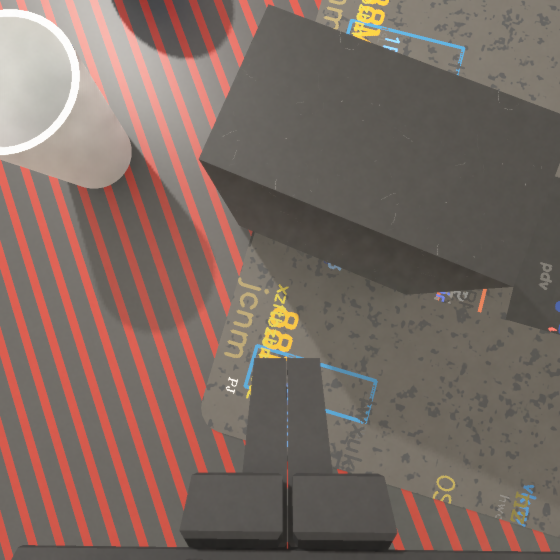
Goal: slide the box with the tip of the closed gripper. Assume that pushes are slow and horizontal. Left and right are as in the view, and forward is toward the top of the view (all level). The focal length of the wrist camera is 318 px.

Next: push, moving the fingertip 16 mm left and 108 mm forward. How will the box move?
It slides, and turns clockwise by about 30° (seen from above).

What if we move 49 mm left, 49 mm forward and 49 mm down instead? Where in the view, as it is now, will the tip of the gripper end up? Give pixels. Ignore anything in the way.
[194, 259]

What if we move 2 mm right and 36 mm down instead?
[290, 359]
